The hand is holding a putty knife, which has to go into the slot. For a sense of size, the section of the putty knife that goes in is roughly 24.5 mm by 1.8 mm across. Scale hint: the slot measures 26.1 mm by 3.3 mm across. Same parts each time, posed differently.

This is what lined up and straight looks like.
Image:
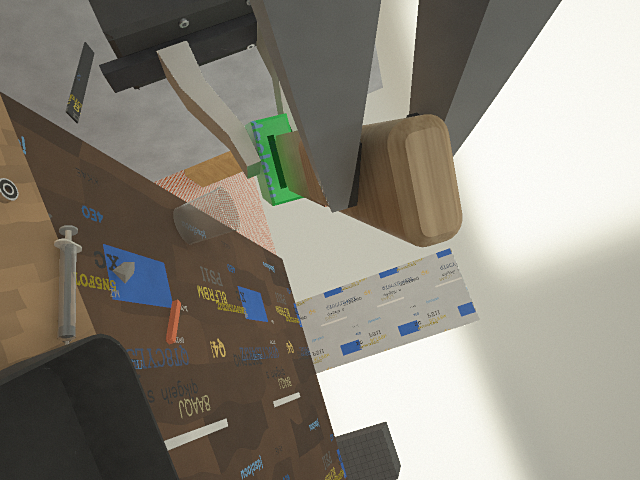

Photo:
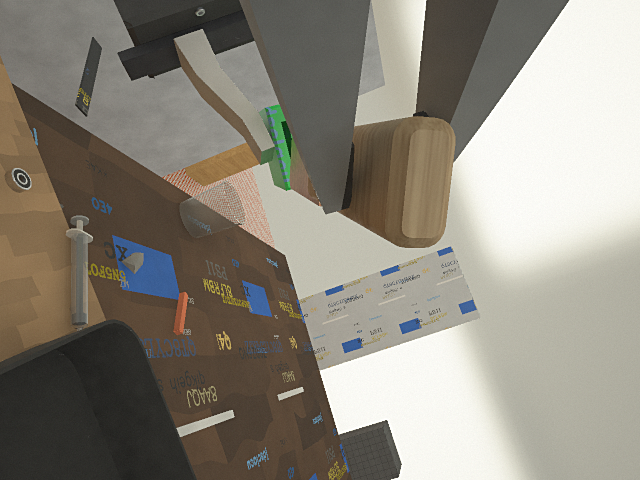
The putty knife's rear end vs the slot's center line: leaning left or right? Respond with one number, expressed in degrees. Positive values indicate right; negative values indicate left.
-2

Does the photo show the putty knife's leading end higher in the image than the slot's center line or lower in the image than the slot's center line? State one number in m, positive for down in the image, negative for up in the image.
0.0060

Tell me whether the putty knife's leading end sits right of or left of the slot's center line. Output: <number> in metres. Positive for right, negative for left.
-0.0031

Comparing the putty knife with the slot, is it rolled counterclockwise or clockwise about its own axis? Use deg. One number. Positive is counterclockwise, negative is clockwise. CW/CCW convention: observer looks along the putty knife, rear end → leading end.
-18

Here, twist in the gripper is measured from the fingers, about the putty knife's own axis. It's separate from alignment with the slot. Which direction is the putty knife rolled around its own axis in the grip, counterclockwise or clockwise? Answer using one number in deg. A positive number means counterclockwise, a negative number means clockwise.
-18
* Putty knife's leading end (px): (291, 160)
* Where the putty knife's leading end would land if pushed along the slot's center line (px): (284, 159)

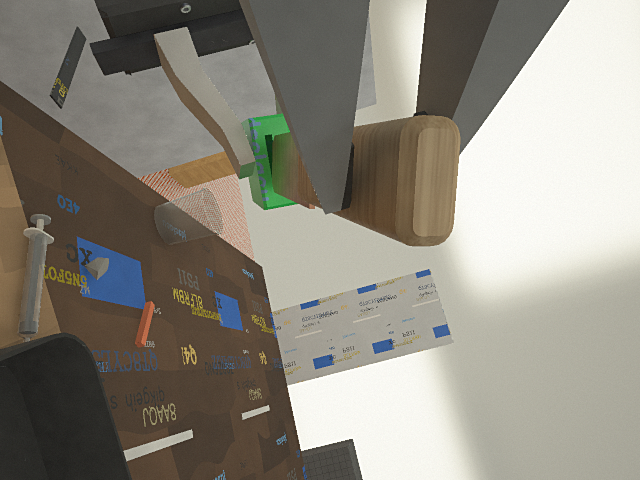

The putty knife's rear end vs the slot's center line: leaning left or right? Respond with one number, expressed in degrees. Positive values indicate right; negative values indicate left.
0

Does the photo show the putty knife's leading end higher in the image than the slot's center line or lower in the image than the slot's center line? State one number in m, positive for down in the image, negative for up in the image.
0.0000

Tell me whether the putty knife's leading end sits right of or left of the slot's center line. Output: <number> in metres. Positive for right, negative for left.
0.0000

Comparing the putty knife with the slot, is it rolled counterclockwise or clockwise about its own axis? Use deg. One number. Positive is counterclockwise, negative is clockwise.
-10

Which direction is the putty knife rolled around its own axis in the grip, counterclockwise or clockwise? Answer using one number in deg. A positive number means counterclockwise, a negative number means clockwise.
-16
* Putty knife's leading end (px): (273, 163)
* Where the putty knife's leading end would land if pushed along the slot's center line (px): (273, 163)

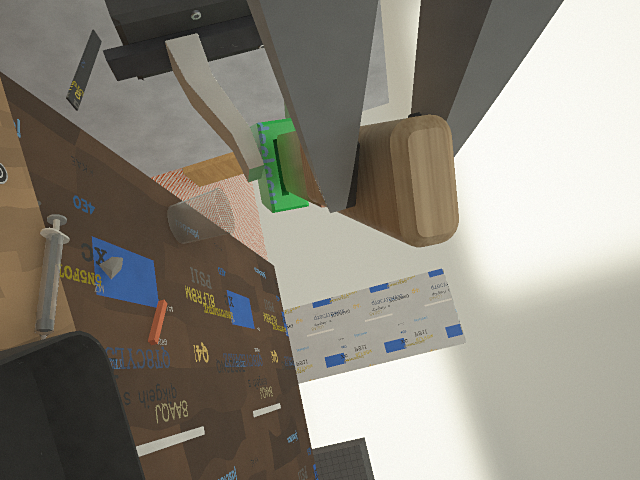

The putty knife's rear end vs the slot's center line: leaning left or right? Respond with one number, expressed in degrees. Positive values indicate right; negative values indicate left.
0

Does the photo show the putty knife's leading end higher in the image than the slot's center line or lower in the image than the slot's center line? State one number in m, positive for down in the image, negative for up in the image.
-0.0022

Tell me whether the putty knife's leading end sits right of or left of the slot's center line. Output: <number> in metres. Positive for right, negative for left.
-0.0002

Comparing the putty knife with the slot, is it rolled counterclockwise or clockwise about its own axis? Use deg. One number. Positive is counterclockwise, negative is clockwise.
0

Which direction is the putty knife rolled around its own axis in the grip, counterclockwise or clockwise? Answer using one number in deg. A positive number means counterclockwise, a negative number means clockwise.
-5
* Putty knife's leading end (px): (281, 162)
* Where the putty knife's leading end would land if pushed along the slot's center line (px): (280, 162)

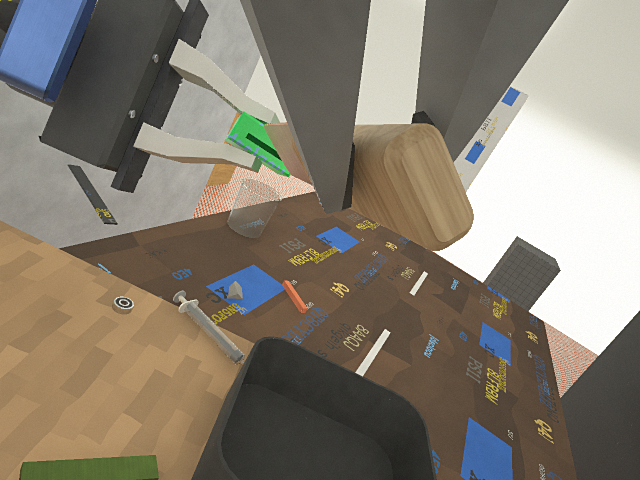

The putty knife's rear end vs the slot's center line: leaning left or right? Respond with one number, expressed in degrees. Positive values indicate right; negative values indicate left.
1

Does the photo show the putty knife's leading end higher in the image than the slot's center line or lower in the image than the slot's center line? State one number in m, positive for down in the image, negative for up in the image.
0.0011

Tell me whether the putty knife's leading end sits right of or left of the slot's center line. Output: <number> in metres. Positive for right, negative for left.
-0.0030

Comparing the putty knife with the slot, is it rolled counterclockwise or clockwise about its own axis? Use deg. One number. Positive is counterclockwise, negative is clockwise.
-28

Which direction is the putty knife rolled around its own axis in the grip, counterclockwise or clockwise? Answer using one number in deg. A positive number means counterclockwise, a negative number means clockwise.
16
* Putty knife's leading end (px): (276, 149)
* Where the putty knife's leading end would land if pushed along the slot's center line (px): (261, 149)

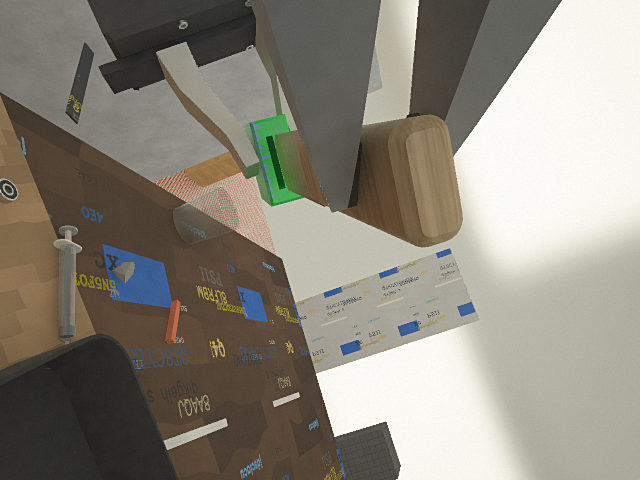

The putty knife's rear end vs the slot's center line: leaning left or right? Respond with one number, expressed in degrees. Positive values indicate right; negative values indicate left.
0

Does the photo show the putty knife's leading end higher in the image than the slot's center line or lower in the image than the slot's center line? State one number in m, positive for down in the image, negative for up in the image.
-0.0006

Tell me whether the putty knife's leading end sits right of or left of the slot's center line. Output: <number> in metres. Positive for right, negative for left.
0.0000

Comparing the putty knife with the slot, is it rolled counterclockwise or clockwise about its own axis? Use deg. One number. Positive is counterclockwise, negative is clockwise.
0

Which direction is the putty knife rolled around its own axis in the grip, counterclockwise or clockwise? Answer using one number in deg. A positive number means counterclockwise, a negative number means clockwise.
0
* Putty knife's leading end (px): (280, 162)
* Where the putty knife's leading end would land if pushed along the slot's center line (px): (275, 161)

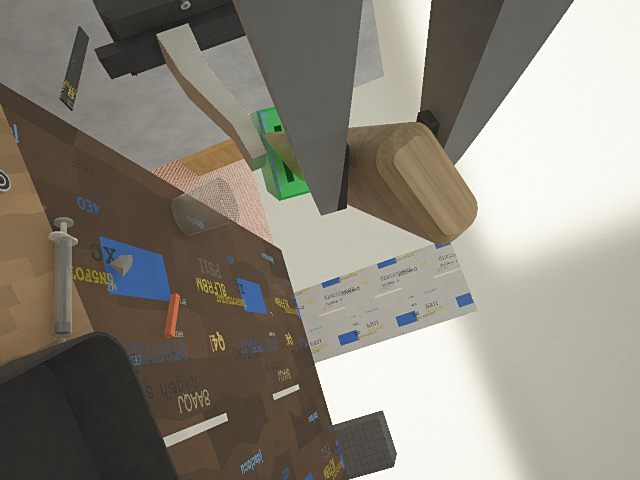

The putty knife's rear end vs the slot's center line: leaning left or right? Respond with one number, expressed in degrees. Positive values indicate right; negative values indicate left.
0

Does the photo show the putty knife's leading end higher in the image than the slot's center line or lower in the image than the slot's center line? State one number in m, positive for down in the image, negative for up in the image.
0.0008

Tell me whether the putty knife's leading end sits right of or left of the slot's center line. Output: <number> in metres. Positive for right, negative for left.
-0.0019

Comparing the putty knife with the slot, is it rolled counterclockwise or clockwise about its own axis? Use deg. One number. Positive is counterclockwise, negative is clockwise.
25

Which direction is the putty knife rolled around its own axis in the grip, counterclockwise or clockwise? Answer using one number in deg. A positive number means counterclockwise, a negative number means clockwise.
25
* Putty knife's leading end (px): (280, 156)
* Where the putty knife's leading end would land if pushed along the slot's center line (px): (280, 155)

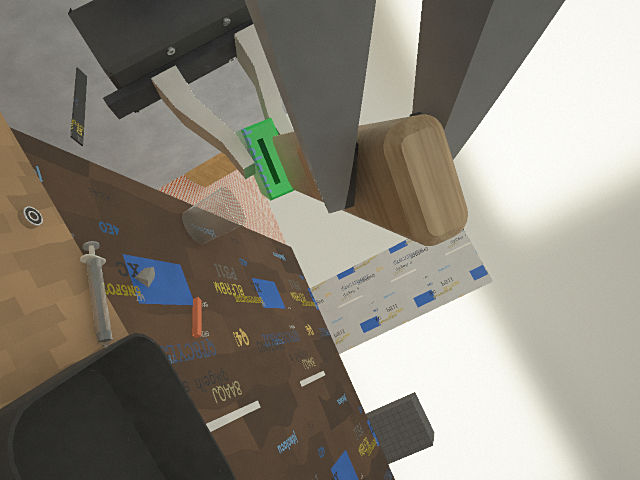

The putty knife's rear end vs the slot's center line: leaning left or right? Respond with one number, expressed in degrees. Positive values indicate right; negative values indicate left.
0

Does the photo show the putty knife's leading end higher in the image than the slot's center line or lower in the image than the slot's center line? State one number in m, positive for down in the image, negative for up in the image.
-0.0005

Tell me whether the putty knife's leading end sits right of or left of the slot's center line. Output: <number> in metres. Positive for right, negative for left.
-0.0002

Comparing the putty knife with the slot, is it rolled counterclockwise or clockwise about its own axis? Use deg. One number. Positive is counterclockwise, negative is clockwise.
0

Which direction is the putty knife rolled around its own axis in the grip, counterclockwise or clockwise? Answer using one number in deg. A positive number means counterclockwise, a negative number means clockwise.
8
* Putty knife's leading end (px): (281, 162)
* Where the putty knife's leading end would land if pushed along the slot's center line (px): (268, 160)
